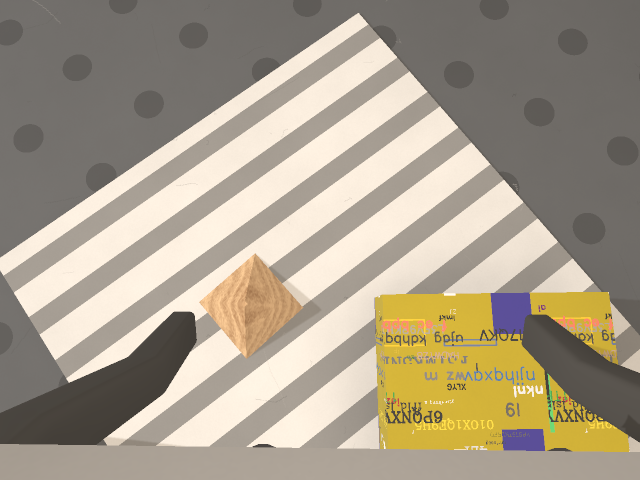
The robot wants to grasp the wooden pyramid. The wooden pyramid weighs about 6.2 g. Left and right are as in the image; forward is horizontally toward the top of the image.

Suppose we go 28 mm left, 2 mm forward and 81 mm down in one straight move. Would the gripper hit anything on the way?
Yes.
